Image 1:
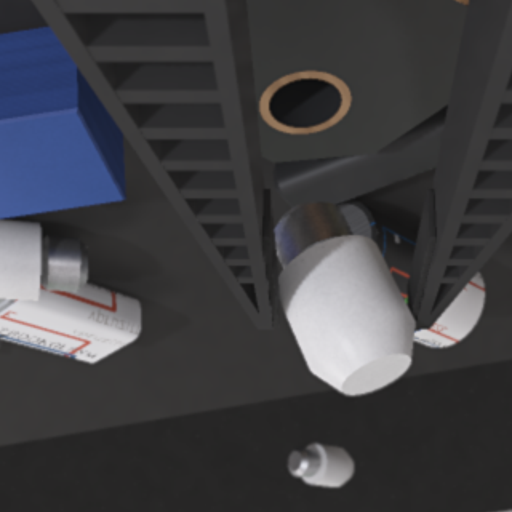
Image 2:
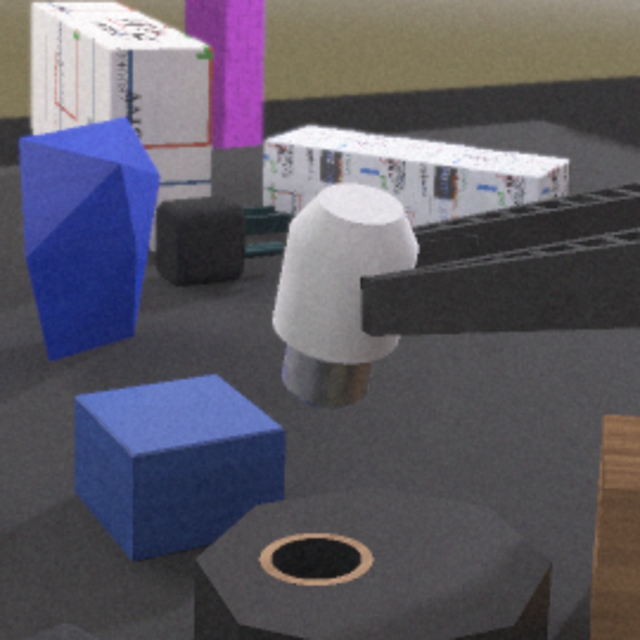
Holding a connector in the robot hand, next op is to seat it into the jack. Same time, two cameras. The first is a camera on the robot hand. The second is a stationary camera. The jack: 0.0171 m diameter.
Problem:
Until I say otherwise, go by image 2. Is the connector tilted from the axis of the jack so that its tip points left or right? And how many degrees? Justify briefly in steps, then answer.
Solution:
Tip at (323, 391)
30 mm back along its center line: (351, 252)
If it were straight, that would be at (328, 236)
The difference has a component of 23.4 px right
At about 5.53 px/mm, that's 23.4 / 5.53 = 4.2 mm
Its back end leans asin(4.2 / 30) = 8° that way, so its tip points left
Final answer: left, 8°

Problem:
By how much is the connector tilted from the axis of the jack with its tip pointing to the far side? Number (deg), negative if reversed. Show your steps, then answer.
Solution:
If it were straight, the connector would be seen about 69° from end-on
It's seen about 57° from end-on
Its back end leans 69 - 57 = 12° to the near side, so its tip points to the far side
Final answer: 12

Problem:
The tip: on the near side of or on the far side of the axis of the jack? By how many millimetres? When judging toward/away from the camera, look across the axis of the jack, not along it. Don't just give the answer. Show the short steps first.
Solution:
Image 2: tip at (323, 391), jack at (316, 558)
Image 1: tip at (303, 219), jack at (305, 103)
Let g be the gap along the axis, d the offset away from image 2's camera, and s the offset to the right in image 2
s ≈ 0.2 mm
In image 2 it looks 30.2 mm out along the axis: 0.89 g + 0.45 d = 30.2
In image 1 it looks -3.8 mm across the axis (right is positive): -0.89 d + 0.45 s = -3.8
Solving: g = 31.7 mm, d = 4.4 mm
Final answer: far side, 4.4 mm
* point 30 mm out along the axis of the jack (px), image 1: (320, 215)
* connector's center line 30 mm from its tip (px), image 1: (356, 334)
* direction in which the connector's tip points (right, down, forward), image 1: [-0.37, -0.86, 0.35]
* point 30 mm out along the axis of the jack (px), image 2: (321, 407)
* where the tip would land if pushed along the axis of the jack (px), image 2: (318, 547)
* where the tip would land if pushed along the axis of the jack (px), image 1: (287, 100)
